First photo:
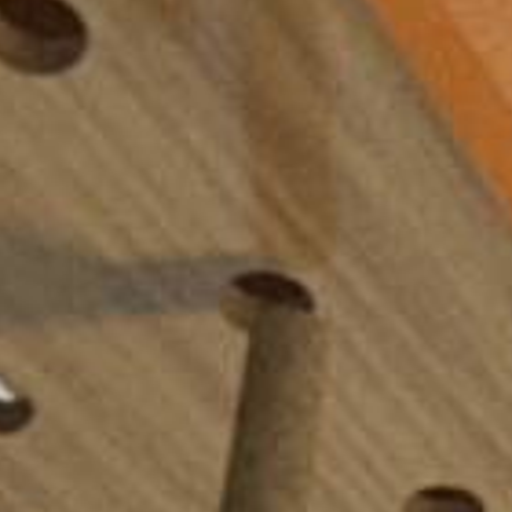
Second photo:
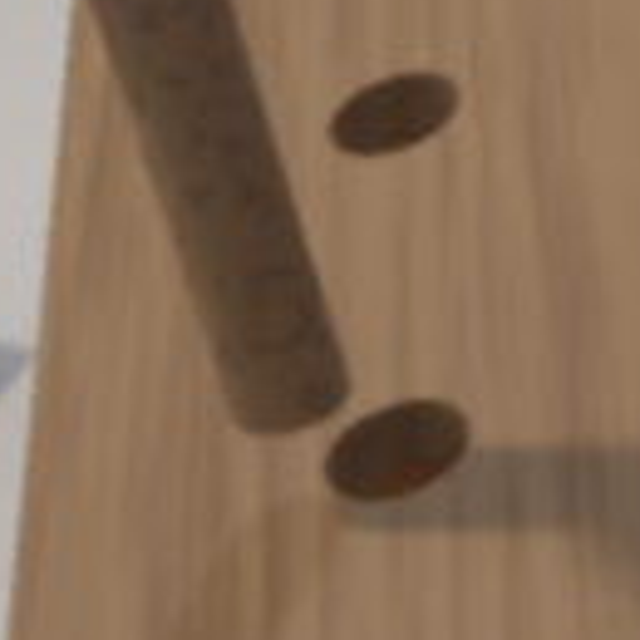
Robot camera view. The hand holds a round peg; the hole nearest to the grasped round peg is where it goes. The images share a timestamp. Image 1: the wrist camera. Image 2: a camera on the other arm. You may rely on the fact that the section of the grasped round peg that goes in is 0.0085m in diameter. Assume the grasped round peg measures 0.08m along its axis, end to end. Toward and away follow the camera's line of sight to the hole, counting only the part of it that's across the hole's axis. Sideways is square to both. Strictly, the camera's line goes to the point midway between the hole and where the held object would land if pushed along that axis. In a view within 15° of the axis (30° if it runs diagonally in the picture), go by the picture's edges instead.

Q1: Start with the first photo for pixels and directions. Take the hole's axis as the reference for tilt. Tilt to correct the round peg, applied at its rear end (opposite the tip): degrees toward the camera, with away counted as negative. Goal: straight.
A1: 5.8°
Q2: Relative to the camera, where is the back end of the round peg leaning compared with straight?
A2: Away from the camera
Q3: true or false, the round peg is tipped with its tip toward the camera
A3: true
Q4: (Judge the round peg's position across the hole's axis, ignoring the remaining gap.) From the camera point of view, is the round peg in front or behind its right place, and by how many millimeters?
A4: In front, 4.3 mm
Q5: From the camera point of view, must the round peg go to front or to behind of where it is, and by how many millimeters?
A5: To behind, 4.3 mm
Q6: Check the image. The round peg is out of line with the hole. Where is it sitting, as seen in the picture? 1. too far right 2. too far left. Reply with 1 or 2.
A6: 1
